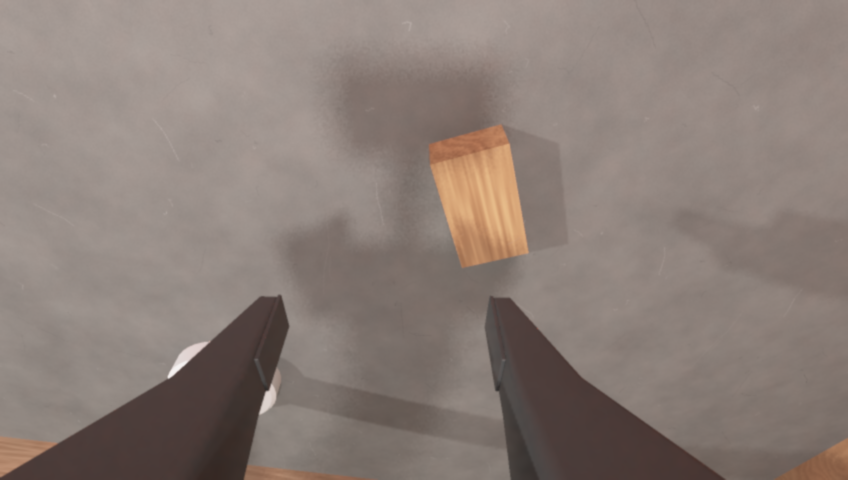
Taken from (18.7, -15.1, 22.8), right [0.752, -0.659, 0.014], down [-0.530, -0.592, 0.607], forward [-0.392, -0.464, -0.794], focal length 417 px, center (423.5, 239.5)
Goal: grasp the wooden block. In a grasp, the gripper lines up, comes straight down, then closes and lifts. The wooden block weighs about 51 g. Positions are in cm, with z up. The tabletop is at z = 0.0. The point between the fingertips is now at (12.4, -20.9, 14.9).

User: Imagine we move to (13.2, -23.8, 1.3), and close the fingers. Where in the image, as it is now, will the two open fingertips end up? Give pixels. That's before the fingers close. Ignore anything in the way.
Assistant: (399, 150) and (497, 151)

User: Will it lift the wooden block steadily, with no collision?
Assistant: No
